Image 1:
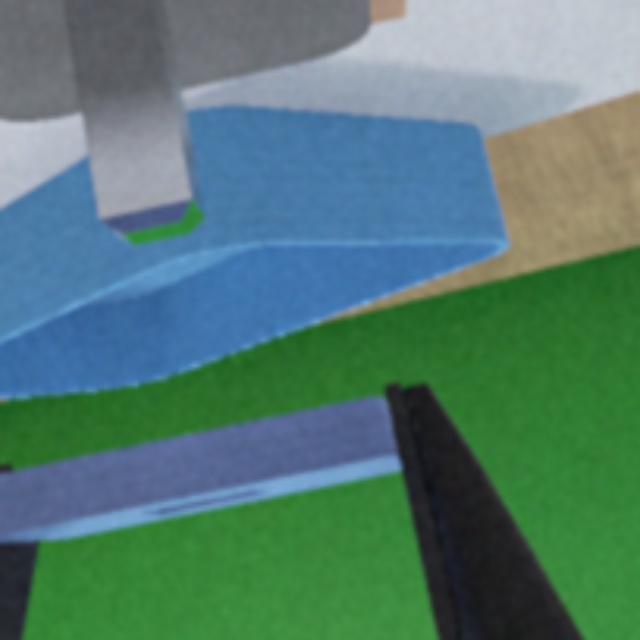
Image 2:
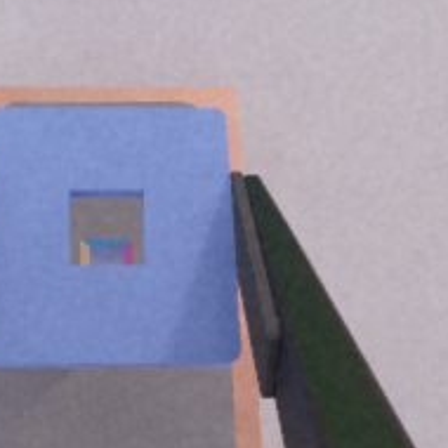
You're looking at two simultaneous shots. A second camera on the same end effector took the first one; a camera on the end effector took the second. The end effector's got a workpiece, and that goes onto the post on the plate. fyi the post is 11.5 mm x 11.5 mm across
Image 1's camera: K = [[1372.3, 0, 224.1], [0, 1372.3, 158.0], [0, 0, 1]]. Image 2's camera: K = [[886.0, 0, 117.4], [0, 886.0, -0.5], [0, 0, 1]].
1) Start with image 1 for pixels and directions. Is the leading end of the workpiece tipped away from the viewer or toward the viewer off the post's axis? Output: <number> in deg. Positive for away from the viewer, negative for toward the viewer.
0.1

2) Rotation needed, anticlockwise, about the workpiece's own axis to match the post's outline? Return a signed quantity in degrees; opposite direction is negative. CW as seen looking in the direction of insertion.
0.0

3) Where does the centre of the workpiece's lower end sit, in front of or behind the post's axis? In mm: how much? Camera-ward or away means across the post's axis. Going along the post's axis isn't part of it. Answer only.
in front, 0.2 mm

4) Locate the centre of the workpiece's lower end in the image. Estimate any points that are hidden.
(196, 450)

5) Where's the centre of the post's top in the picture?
(157, 234)

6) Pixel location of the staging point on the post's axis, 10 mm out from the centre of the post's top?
(171, 312)

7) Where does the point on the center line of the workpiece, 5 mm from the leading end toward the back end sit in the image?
(204, 493)

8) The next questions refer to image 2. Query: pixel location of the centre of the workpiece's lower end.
(106, 234)

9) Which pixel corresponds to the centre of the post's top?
(106, 264)

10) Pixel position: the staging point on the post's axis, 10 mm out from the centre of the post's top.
(106, 253)

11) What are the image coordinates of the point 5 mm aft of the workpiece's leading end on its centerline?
(106, 228)

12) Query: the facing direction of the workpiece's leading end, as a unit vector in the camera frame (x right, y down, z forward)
[-0.01, 0.47, 0.88]

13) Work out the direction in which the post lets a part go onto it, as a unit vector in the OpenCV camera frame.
[-0.01, 0.48, 0.88]

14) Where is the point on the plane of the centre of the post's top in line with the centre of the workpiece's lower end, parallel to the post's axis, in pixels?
(106, 265)

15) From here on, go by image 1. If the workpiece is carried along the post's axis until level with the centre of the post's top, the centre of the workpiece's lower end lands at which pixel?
(156, 233)
